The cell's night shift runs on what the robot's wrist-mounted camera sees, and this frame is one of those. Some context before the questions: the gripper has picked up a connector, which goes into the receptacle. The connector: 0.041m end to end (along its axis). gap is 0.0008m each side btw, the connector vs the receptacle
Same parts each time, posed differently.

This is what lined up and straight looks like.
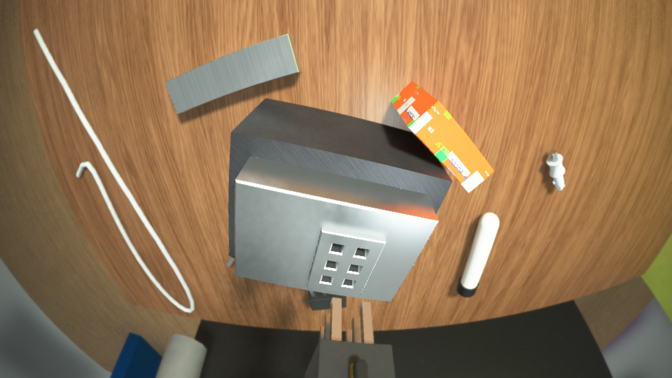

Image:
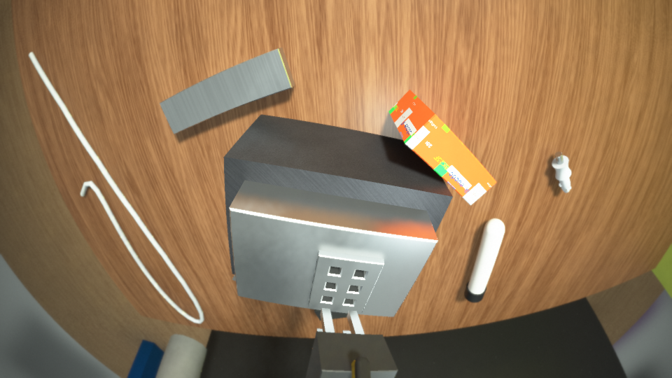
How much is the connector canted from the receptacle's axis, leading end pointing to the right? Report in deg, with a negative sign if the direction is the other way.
-9
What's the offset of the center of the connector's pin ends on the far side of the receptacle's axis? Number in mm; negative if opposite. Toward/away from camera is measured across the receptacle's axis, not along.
+3.5
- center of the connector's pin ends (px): (333,332)
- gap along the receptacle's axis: 24.0 mm

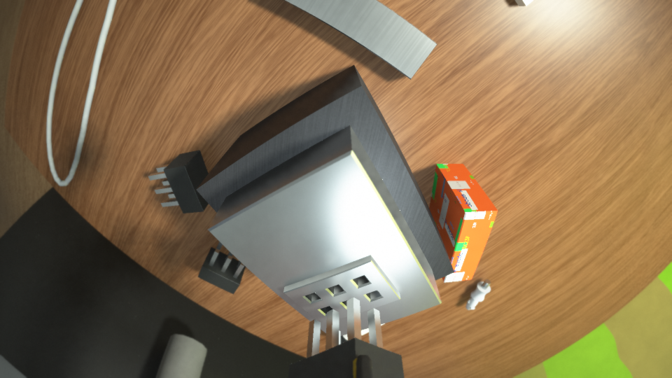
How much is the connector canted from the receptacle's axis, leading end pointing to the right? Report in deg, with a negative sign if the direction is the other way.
0
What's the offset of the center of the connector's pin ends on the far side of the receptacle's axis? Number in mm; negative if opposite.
+4.0
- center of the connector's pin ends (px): (343,317)
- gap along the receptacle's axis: 7.8 mm

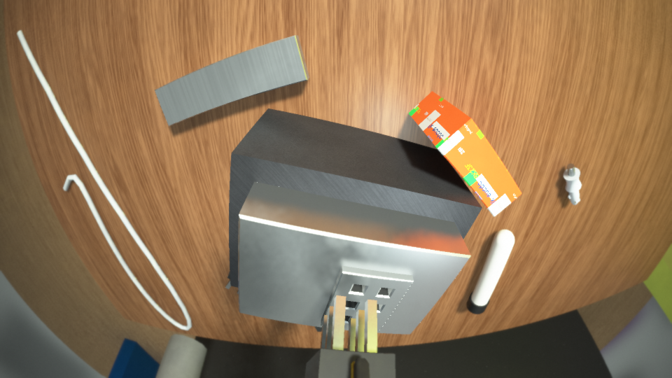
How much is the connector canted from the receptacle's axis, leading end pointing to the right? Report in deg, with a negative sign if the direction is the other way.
+5
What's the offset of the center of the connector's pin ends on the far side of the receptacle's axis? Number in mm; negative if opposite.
-8.6
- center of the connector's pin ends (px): (347,309)
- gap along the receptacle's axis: 6.7 mm

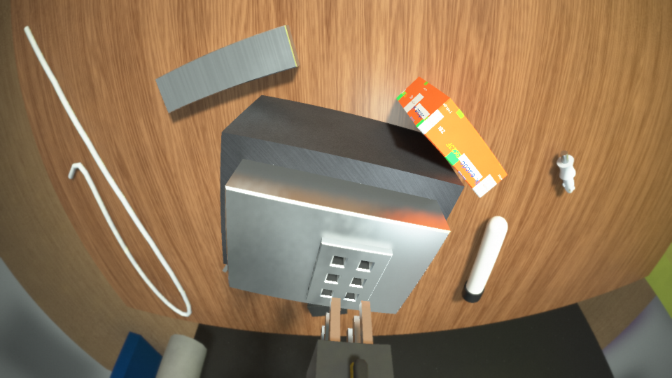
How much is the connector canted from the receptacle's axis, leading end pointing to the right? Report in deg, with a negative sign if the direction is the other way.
0
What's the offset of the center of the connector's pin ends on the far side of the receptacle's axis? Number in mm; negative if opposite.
+3.9
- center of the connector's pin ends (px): (343,316)
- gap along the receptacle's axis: 17.2 mm

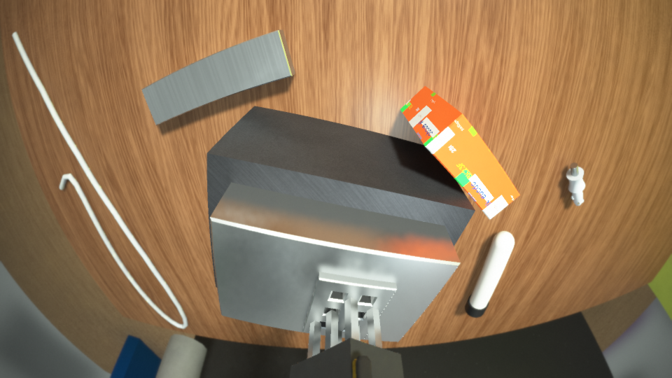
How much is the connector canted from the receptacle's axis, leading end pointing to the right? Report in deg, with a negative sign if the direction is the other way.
0
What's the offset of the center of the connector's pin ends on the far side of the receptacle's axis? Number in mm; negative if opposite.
+2.4
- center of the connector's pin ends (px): (343,317)
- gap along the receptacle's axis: 0.2 mm

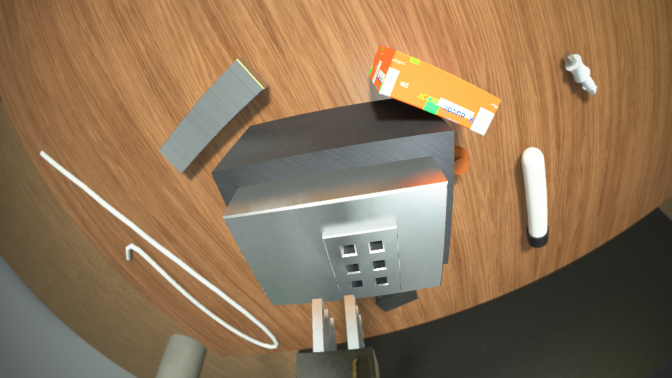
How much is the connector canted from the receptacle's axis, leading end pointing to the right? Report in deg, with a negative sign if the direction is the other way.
-3
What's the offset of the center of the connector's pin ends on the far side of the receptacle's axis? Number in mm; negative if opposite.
+2.7
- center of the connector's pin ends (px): (338,309)
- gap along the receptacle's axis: 20.5 mm
